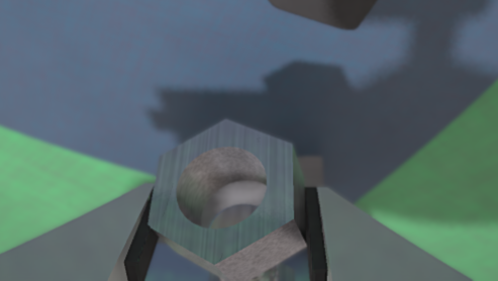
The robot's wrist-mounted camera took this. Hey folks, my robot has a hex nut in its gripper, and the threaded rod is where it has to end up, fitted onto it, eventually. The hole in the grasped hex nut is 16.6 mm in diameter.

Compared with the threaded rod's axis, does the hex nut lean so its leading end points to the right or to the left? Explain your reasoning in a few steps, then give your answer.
Leading end at (241, 217)
10 mm back along its center line: (226, 195)
If it were straight, that would be at (238, 194)
The difference has a component of 11.9 px to the left
At about 5.57 px/mm, that's 11.9 / 5.57 = 2.1 mm
Its back end leans asin(2.1 / 10) = 12° that way, so its leading end points to the right
Final answer: right
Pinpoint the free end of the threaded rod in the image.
(243, 234)
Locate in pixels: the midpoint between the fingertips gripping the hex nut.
(235, 197)
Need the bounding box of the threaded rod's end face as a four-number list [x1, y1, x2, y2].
[209, 204, 277, 265]
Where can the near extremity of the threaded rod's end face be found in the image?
(247, 264)
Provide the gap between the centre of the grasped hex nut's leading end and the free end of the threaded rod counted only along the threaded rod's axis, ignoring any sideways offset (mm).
9.2 mm
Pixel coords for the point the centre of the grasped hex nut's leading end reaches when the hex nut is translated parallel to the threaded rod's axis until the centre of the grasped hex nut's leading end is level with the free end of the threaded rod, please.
(243, 234)
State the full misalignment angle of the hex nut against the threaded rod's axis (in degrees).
12°
